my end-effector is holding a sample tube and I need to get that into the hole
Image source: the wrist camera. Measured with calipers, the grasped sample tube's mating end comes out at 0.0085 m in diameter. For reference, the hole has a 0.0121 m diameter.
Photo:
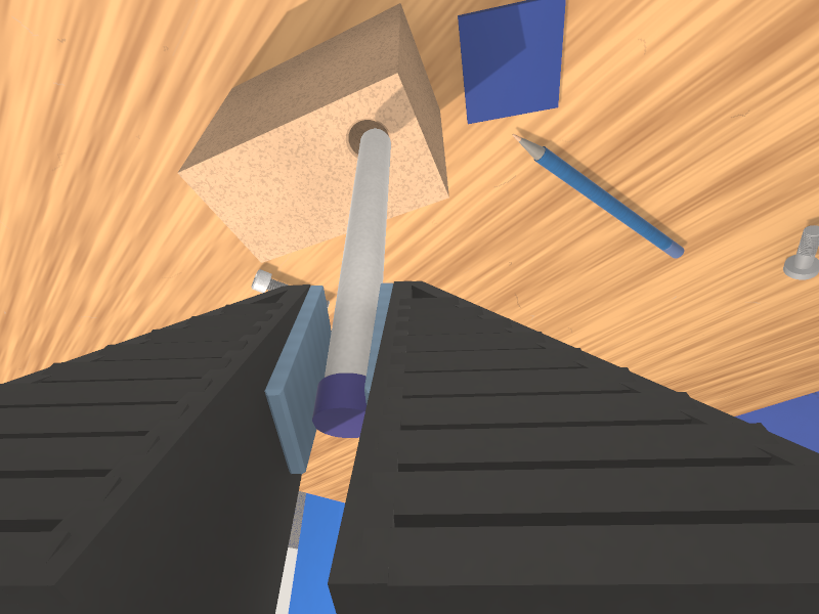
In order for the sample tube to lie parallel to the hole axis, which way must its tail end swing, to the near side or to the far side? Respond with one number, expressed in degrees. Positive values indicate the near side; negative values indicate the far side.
0.2

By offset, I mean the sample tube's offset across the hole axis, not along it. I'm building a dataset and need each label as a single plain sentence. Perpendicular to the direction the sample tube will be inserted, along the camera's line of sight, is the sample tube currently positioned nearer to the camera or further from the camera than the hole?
It is positioned nearer to the camera.

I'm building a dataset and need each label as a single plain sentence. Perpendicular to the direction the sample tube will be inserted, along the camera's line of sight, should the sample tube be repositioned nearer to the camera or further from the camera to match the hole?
It should be repositioned further from the camera.
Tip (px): [375, 141]
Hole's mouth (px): [368, 141]
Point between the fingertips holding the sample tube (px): [357, 320]
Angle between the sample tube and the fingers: 17.3 degrees
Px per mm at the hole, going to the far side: 3.2
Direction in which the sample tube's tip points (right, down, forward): [0.00, -0.76, 0.65]
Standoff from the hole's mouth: 6.6 mm
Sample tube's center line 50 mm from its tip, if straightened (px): [363, 267]
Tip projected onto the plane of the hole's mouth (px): [377, 130]
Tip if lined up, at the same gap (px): [367, 152]
